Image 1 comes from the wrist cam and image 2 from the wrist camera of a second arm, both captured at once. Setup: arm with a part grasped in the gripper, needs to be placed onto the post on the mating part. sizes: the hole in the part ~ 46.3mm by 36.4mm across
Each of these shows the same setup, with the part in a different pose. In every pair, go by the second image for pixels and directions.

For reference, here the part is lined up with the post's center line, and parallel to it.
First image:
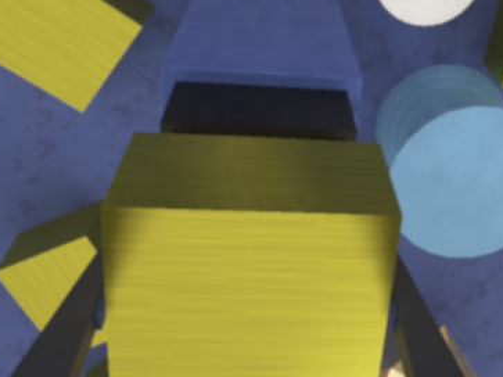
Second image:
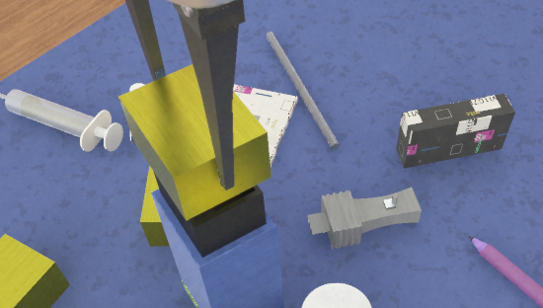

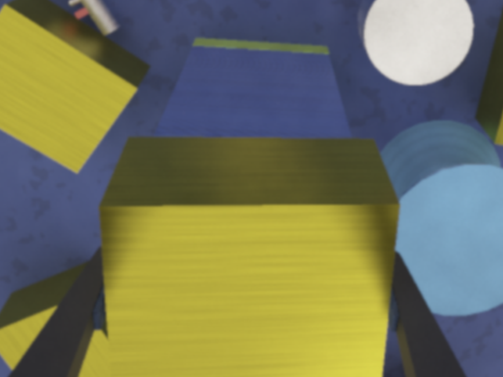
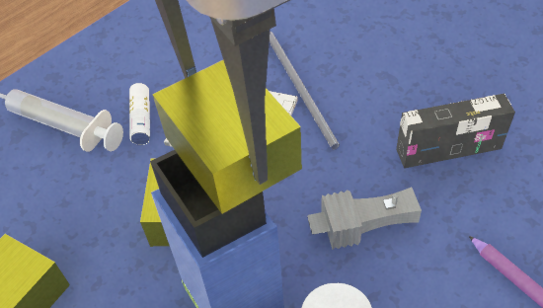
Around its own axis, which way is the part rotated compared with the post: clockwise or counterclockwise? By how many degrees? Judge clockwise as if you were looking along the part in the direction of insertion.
Counterclockwise, 2°
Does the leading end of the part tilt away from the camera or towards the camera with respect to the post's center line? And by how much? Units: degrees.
Away, 2°
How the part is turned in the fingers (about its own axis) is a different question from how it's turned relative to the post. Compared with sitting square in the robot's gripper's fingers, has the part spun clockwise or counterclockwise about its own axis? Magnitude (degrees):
Counterclockwise, 2°
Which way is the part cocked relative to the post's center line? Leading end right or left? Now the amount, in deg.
Right, 1°
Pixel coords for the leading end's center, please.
(232, 153)
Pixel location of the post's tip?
(205, 176)
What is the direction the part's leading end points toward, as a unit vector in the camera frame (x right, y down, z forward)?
[0.03, 0.52, 0.85]
